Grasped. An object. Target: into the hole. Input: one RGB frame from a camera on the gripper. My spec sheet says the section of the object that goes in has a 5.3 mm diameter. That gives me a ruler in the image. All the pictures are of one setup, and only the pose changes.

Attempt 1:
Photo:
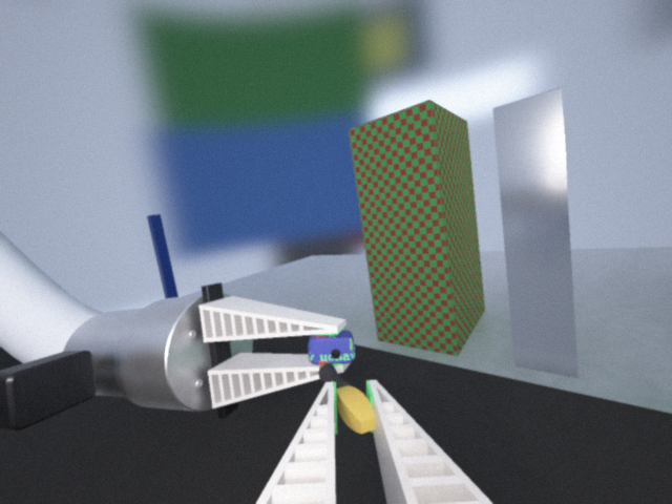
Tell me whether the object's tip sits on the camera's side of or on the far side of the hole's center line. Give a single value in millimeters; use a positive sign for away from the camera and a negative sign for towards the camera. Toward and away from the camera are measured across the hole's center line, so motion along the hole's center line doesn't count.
6.9
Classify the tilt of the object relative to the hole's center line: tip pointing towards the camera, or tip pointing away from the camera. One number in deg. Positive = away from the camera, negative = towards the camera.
0
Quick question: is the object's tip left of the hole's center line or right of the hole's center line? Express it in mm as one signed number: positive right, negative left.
-7.4
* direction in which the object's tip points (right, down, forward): [-0.39, -0.02, 0.92]

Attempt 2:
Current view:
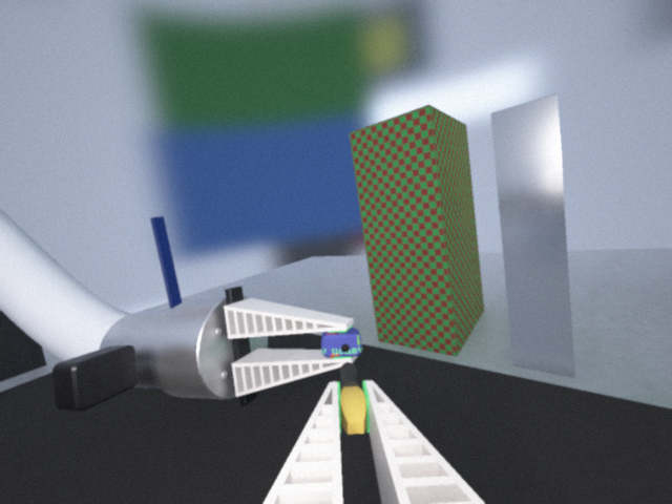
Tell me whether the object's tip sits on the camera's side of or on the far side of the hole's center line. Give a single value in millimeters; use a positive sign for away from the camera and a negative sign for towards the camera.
-0.1
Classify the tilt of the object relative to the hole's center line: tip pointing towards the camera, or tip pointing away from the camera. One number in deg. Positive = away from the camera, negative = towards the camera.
0
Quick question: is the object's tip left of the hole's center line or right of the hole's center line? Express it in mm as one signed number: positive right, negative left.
0.0
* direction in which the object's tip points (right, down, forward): [-0.04, -0.01, 1.00]

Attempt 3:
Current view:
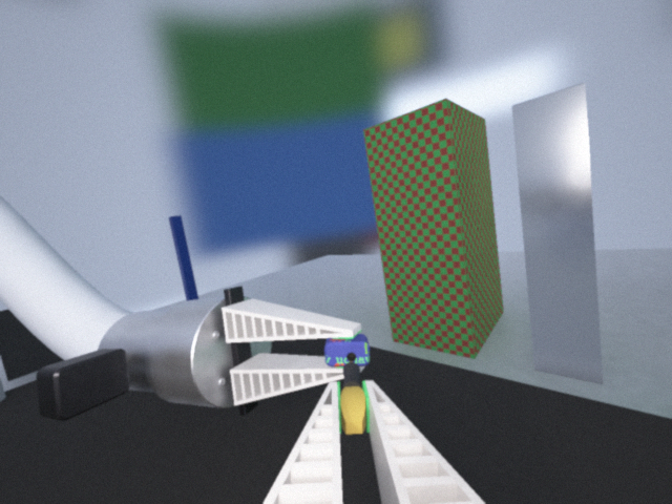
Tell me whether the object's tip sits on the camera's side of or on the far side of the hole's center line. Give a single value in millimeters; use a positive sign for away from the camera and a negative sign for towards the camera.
2.4
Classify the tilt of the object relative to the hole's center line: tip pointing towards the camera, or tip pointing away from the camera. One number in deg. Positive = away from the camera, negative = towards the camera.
0
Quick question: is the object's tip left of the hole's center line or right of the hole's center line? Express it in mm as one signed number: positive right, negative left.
-0.4
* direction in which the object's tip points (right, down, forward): [0.01, -0.01, 1.00]

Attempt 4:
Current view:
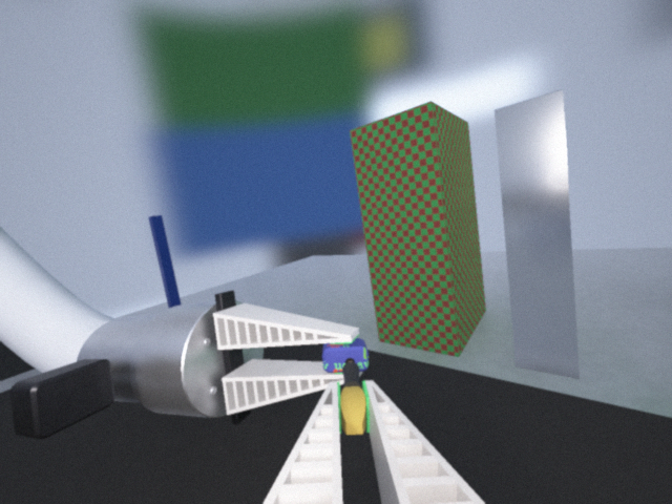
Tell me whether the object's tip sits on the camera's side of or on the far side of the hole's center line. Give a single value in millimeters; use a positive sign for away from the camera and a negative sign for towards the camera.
0.1
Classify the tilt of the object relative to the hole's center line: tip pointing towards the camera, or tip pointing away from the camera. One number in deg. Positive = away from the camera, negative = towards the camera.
0
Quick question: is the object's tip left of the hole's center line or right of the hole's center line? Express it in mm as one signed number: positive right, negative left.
0.1
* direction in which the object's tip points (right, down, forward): [0.00, -0.02, 1.00]

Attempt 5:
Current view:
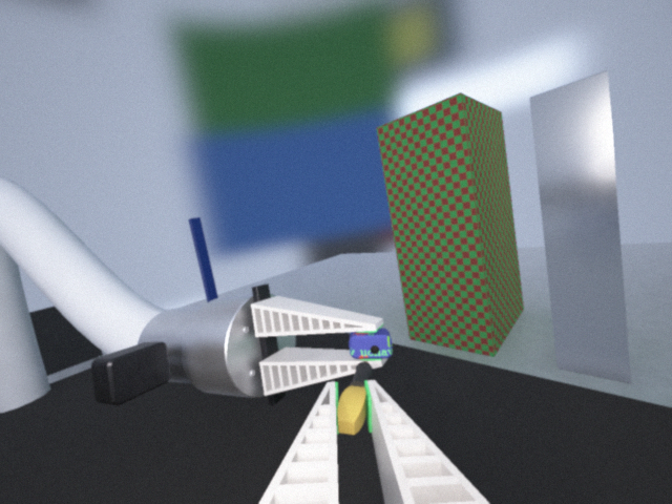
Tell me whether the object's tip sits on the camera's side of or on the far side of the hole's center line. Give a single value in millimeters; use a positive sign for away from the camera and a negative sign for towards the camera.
1.9
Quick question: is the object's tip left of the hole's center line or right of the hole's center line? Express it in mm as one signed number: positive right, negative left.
-6.3
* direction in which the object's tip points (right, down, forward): [0.23, -0.03, 0.97]

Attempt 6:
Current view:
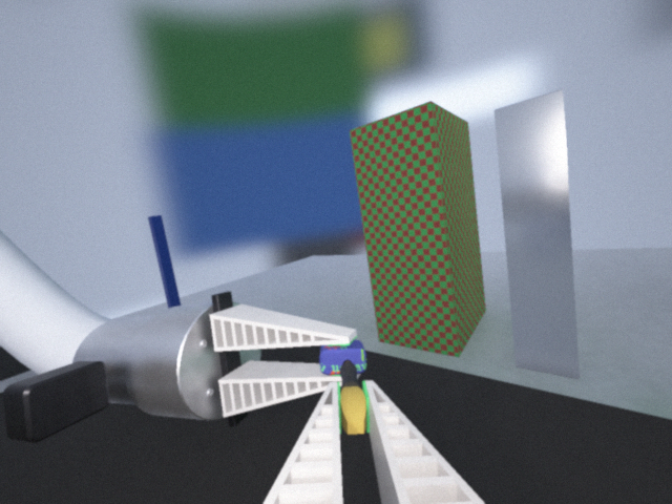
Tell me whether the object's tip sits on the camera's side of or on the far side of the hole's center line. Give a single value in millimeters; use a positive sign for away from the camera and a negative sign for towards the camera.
0.0
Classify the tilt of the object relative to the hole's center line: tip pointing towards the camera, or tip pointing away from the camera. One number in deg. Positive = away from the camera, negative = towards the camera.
0
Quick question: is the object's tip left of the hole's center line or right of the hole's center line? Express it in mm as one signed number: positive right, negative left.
0.0
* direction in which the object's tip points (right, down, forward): [-0.04, -0.01, 1.00]

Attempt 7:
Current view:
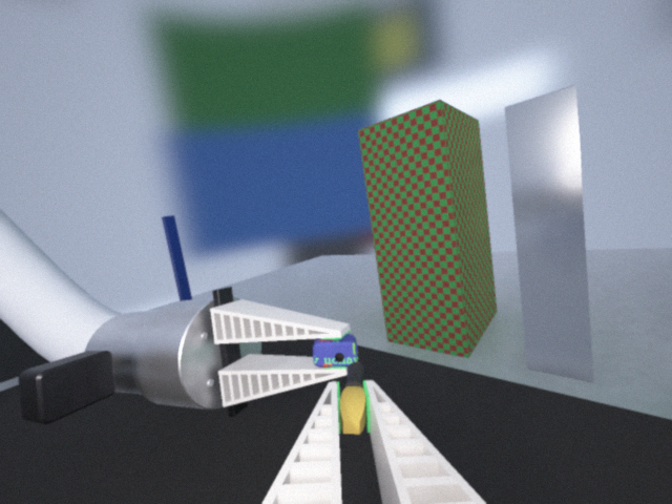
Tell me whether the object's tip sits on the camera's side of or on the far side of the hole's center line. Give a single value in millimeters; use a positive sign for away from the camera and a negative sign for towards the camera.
2.4
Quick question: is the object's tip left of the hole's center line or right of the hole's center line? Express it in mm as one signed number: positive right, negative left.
10.0
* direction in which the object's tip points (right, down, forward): [0.09, -0.02, 1.00]

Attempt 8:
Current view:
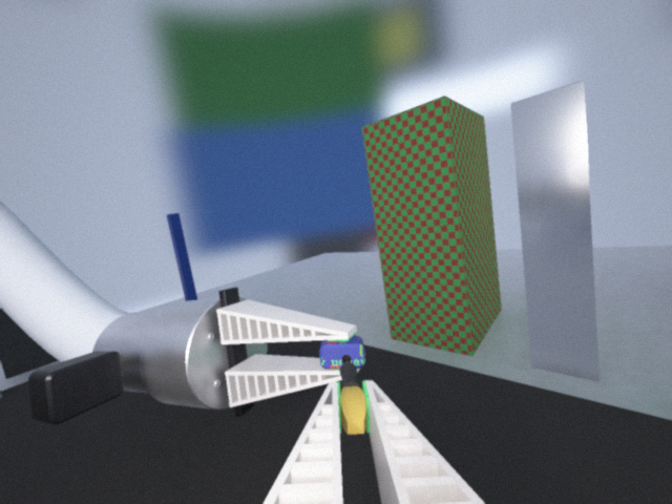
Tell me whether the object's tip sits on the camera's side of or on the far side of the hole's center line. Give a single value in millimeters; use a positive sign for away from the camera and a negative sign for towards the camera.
1.1
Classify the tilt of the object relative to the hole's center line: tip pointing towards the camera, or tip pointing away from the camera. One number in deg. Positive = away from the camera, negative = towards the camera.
1
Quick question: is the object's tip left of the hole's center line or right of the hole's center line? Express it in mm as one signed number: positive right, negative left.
0.7
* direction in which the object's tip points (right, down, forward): [-0.04, -0.01, 1.00]
